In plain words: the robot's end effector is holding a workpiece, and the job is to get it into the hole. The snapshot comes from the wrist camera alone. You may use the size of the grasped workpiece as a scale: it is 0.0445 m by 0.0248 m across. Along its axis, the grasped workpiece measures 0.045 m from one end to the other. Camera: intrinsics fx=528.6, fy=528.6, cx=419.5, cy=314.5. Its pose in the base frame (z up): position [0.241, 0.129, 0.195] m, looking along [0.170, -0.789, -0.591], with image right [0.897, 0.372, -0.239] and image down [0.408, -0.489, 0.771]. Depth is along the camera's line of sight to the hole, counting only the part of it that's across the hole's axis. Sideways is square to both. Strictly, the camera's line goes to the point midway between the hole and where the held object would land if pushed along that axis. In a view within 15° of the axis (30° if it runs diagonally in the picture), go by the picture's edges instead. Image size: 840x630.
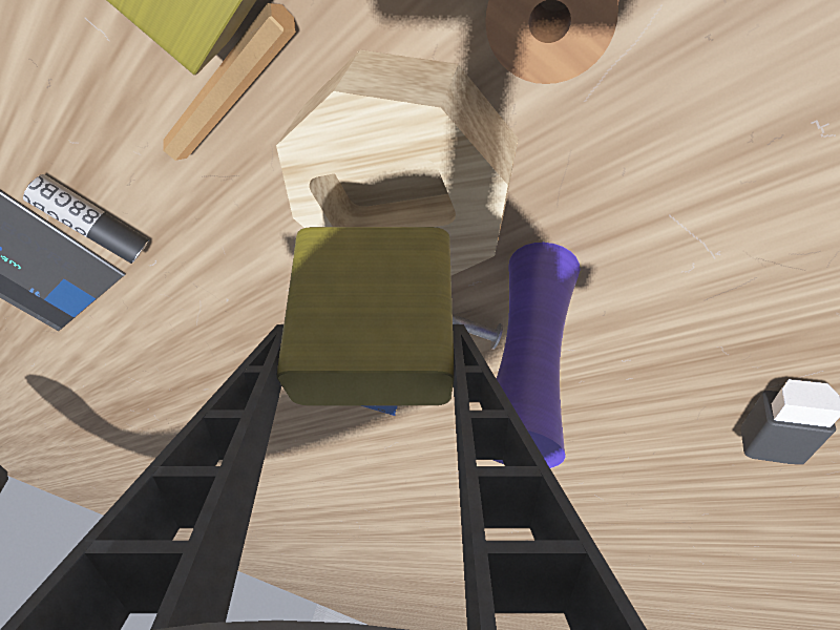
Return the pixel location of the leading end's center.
(375, 251)
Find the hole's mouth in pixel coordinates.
(381, 201)
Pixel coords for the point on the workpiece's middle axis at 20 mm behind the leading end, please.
(372, 308)
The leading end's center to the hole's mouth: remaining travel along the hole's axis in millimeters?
19 mm
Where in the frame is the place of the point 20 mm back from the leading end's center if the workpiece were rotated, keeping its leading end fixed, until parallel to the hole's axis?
(354, 301)
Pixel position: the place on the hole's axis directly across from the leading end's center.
(363, 241)
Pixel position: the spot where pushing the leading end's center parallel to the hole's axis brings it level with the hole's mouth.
(392, 211)
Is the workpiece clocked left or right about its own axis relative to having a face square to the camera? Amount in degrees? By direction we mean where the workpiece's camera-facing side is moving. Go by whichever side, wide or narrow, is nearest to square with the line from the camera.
Left, 6 degrees
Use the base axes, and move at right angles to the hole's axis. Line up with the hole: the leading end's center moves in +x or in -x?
-x
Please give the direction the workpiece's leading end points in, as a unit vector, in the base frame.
[-0.27, 0.05, -0.96]
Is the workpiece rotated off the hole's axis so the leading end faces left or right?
Left
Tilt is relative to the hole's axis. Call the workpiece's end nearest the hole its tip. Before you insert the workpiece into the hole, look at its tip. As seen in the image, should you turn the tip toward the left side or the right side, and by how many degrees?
The right side, 16 degrees
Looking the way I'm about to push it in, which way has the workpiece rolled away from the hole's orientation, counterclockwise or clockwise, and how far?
Clockwise, 22°.
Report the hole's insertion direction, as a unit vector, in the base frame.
[0.00, 0.00, -1.00]
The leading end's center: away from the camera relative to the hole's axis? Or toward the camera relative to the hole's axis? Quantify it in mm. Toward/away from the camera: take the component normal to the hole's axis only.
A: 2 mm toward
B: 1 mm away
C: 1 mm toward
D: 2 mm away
D
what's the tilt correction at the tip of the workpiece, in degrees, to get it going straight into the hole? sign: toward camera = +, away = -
-4°
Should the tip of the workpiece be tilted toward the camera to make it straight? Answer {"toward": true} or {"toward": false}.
{"toward": false}
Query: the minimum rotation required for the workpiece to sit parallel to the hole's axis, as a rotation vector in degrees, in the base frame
[-3, -16, 0]
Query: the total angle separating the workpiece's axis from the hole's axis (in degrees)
16 degrees
